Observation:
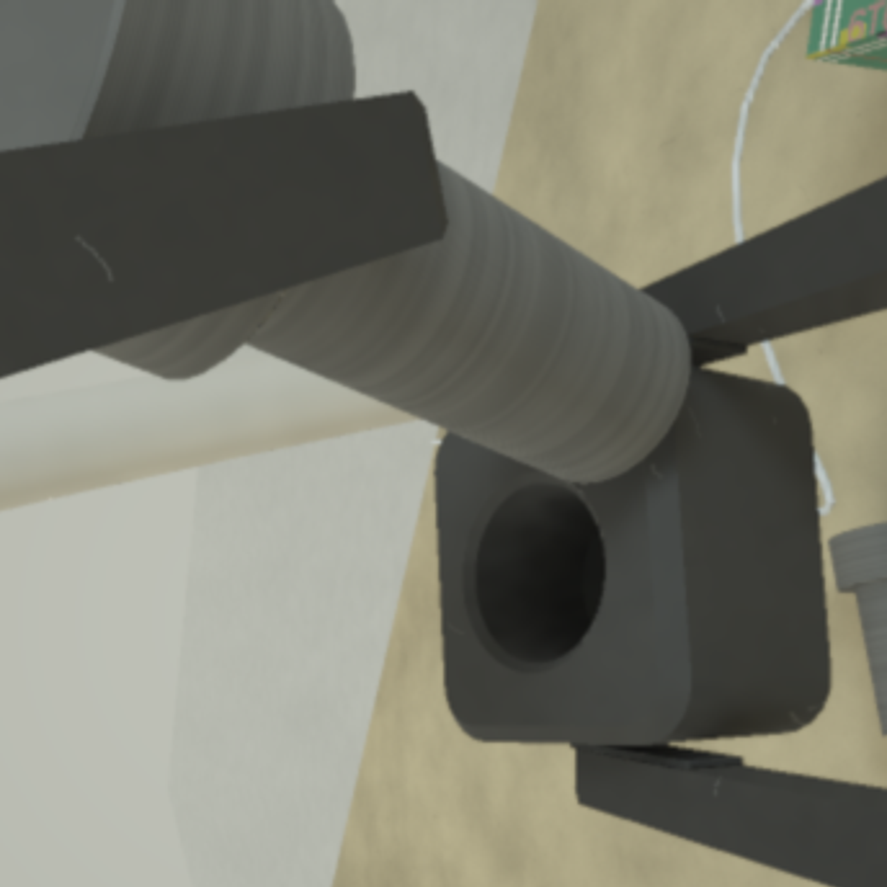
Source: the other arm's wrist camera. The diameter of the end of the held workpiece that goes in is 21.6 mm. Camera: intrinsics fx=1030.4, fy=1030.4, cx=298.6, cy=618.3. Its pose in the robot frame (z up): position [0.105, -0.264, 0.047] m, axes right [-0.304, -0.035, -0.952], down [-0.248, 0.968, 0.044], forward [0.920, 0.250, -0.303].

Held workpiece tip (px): (603, 390)
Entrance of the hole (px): (528, 572)
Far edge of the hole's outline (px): (469, 560)
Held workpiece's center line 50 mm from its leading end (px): (246, 202)
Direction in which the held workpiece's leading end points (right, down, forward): [0.78, 0.18, 0.60]
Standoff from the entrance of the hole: 2 mm
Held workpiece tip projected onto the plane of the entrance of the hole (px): (617, 393)
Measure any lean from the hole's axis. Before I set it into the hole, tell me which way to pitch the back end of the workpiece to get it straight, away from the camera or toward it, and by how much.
Away from the camera by 4.0°
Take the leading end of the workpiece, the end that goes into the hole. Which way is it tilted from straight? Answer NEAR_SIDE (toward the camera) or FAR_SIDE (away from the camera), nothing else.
FAR_SIDE
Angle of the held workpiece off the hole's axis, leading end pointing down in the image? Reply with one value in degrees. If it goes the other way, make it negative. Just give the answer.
+10.9
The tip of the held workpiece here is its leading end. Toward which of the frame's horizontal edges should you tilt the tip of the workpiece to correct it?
Toward the top edge
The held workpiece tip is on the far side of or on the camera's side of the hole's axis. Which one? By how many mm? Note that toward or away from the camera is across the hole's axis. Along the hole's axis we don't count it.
Camera's side, 10 mm
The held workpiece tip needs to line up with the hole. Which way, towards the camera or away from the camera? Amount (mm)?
Away, 10 mm
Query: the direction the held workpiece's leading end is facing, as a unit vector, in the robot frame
[0.27, 0.30, -0.92]
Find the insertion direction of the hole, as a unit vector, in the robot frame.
[0.22, 0.11, -0.97]
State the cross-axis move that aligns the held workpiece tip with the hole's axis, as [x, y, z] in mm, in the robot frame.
[8.2, 22.6, 4.5]
